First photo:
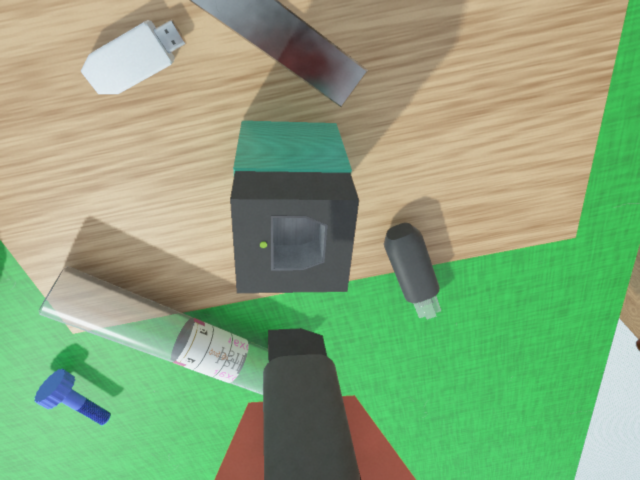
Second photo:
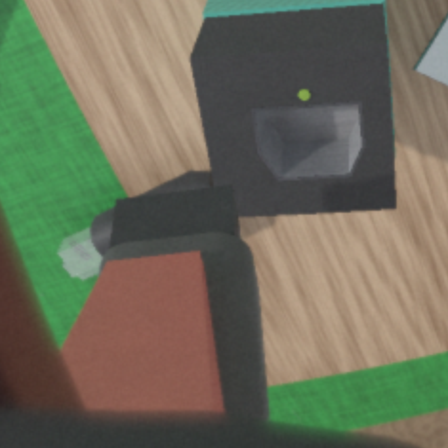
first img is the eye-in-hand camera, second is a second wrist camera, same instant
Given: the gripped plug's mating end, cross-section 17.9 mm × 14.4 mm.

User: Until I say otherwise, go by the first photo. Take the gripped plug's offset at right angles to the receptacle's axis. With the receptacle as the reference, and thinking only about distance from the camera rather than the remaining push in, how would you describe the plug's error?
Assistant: Further from the camera than the target

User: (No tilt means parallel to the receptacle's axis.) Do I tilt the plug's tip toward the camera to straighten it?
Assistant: Yes.

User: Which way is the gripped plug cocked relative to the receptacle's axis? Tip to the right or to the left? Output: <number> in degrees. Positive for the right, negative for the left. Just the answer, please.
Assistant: -3
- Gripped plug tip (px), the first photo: (295, 354)
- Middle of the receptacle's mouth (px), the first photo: (298, 244)
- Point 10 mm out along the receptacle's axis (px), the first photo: (300, 265)
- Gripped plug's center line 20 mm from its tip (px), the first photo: (301, 415)
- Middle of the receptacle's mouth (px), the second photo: (310, 142)
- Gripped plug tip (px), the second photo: (182, 226)
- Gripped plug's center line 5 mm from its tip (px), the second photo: (181, 247)
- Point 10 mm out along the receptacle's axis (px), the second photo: (307, 175)
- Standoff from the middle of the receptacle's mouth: 24 mm
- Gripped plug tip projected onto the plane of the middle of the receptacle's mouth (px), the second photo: (205, 141)
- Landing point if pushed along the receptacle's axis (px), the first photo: (292, 292)

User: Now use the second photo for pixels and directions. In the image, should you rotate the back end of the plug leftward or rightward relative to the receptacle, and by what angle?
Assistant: Leftward, 9°
